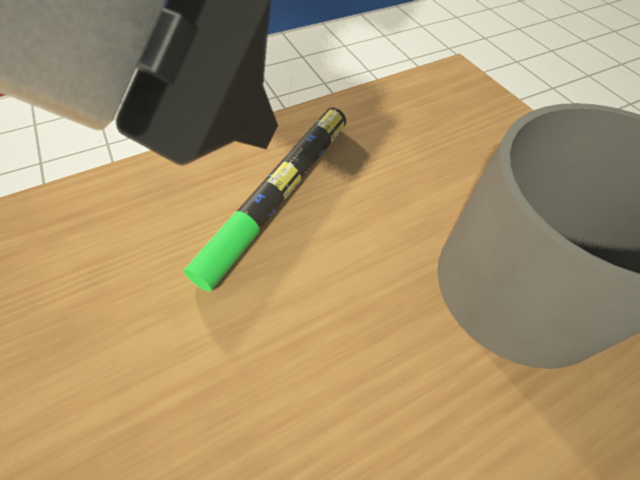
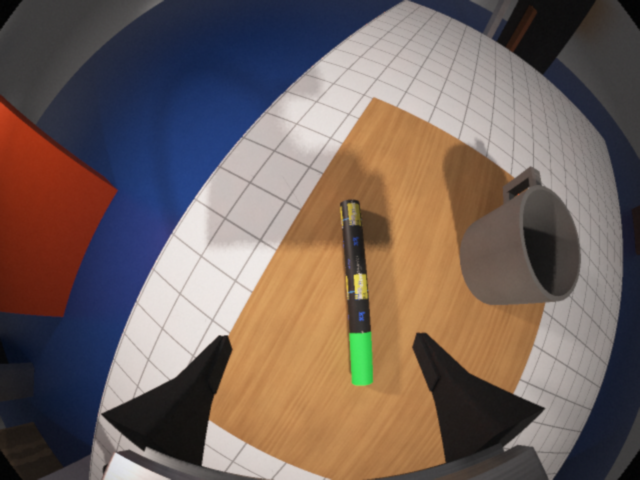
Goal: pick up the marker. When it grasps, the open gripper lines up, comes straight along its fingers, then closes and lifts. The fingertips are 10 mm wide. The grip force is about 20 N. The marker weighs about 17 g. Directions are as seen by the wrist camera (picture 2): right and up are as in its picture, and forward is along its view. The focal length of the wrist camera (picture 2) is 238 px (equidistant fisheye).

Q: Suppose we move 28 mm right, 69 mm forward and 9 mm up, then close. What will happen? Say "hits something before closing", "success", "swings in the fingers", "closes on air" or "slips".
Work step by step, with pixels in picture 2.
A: Open fingertips: [299, 295] and [415, 290]
Their height above the table: 9 mm
Way in: clear.
The fingers overlap it by 13 mm from their tips.
Width at the pads: 15 mm
Once gripped, the pads press on it head-on.
Weight: about 17 g
Center of mass: [357, 292]
The pads can hold that.
Answer: success

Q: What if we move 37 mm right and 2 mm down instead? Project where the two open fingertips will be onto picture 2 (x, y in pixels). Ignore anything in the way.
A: [307, 351] and [474, 334]

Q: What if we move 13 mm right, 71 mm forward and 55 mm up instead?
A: [278, 231] and [397, 230]

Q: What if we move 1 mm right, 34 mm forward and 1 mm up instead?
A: [251, 318] and [395, 316]

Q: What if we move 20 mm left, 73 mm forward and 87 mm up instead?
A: [239, 191] and [353, 188]
